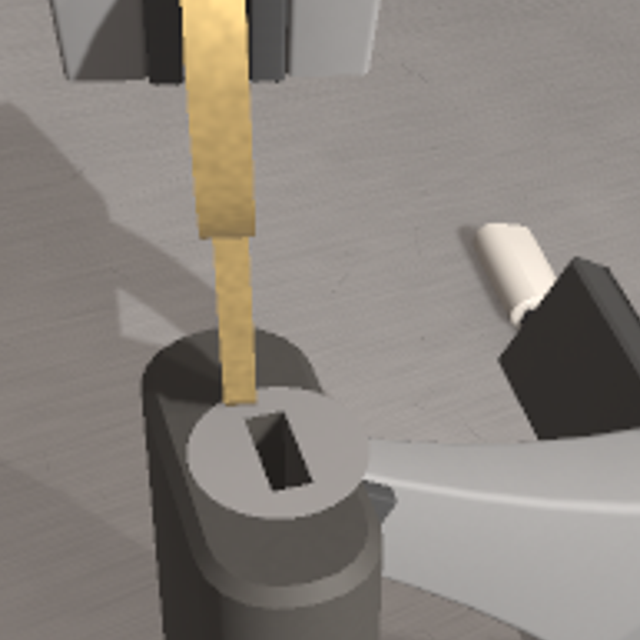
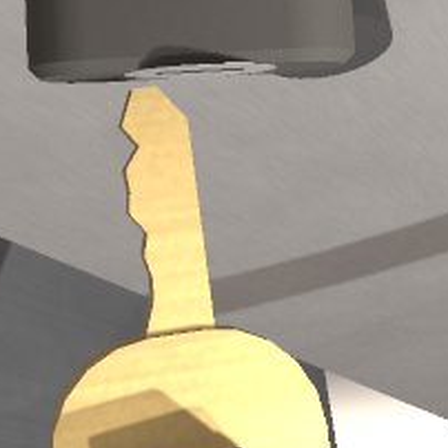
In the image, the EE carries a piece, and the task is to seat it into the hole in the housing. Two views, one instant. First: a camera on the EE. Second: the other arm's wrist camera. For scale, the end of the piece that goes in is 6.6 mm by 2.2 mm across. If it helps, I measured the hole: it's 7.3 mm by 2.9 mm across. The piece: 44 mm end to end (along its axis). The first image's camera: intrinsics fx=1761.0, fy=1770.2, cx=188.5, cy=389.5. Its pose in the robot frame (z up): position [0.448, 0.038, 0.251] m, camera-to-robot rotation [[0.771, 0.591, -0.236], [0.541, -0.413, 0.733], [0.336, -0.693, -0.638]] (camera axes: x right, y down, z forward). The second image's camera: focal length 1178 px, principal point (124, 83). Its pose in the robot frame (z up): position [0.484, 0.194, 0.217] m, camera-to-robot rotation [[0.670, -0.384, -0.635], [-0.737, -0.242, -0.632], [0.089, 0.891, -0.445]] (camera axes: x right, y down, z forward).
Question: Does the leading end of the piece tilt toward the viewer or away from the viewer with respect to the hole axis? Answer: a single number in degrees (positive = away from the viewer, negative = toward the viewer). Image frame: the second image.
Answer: -2

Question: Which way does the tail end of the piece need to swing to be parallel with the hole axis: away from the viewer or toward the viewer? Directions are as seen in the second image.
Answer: toward

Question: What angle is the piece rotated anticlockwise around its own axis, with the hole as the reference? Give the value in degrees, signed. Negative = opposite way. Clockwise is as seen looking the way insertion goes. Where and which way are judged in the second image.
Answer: -14

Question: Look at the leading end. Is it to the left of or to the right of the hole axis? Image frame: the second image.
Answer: left

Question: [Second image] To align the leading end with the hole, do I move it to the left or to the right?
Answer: right

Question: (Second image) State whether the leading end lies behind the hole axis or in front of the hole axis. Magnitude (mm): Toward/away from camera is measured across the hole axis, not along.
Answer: 1.5 mm behind

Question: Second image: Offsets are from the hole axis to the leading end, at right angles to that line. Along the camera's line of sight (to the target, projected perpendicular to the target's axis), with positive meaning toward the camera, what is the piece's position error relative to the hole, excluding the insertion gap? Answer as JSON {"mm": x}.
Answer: {"mm": -1.5}

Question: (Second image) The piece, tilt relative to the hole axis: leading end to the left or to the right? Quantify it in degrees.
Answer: 5° left

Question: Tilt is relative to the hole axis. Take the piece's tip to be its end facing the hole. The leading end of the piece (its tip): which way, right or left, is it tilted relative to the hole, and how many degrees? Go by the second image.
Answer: Left, 5°

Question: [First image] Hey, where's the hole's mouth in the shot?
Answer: (278, 450)

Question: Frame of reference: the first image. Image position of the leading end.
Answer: (240, 395)

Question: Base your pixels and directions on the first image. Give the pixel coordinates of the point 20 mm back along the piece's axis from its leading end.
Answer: (227, 178)

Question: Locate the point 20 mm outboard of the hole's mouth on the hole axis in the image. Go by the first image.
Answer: (273, 218)

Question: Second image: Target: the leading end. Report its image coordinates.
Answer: (142, 88)

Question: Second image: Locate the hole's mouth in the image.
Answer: (199, 71)

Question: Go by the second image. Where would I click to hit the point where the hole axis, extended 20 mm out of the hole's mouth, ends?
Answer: (212, 314)

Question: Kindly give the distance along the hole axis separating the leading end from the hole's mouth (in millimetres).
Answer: 1.1

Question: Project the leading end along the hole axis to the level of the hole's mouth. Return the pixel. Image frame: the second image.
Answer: (141, 75)

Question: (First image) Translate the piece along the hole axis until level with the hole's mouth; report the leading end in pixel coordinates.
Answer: (241, 406)

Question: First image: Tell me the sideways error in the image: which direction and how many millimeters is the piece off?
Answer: Left, 2.5 mm
